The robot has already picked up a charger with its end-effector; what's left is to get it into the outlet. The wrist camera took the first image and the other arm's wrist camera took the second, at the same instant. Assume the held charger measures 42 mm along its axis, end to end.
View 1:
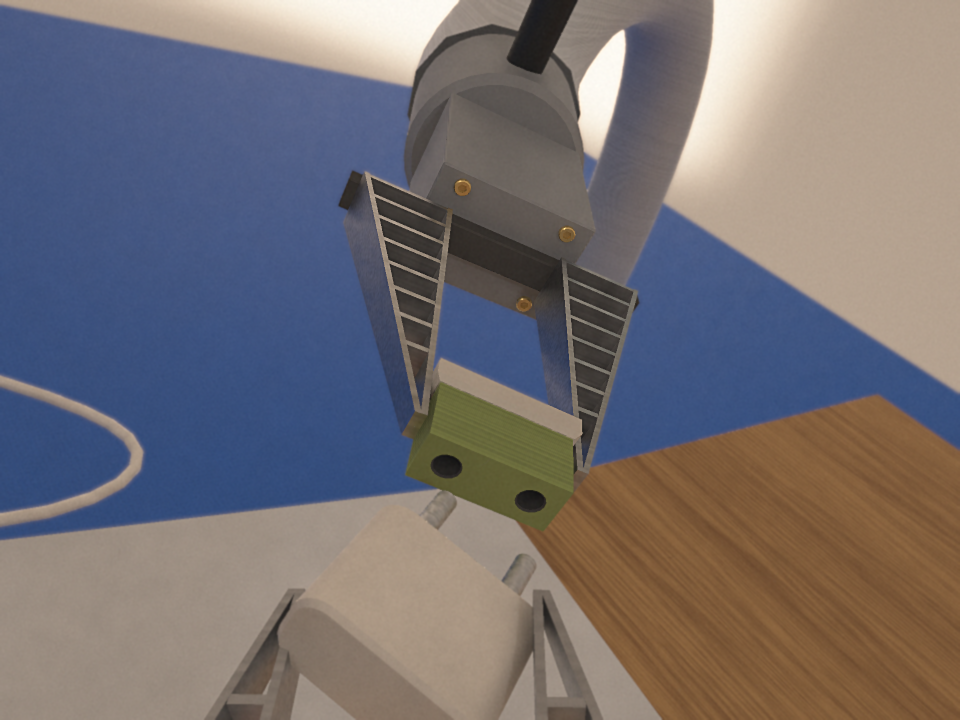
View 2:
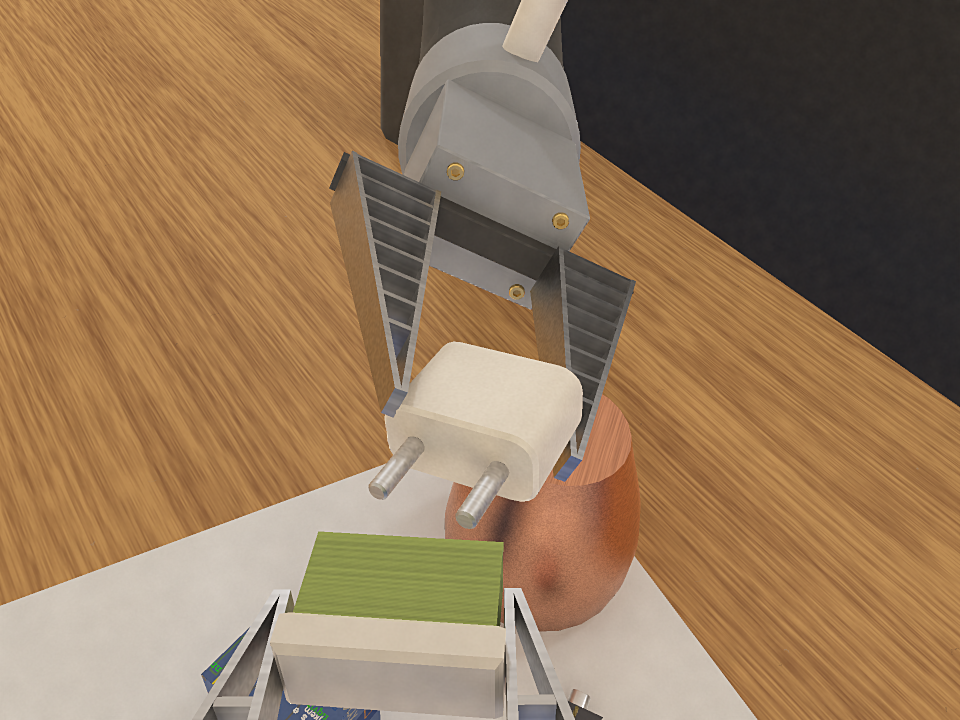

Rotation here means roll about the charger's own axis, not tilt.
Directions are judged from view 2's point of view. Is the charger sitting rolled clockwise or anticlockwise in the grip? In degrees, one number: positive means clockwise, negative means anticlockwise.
-31

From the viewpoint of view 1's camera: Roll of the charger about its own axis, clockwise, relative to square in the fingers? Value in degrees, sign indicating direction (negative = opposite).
+31

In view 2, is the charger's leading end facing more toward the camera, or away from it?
toward
